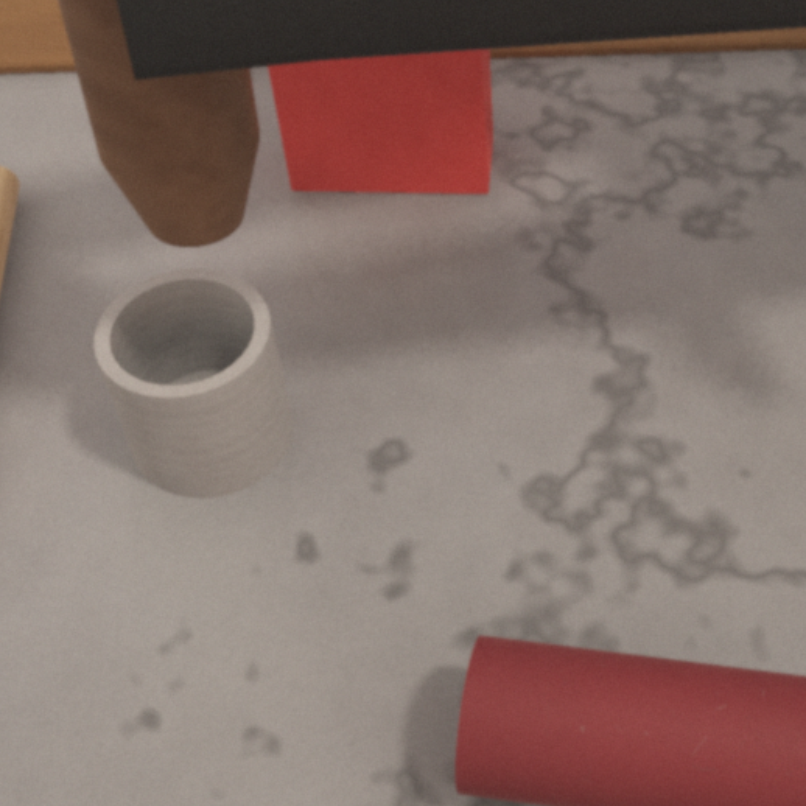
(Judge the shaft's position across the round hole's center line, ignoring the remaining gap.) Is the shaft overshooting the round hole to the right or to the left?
right
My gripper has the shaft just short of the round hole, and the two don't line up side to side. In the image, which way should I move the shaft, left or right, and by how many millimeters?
Left, 6 mm
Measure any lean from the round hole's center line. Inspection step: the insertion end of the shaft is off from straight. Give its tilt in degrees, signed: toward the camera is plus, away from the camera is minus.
4°
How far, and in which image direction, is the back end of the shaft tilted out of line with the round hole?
2° to the right
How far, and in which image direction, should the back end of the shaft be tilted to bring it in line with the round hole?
2° to the left
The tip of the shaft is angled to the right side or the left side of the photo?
It is angled to the left side.
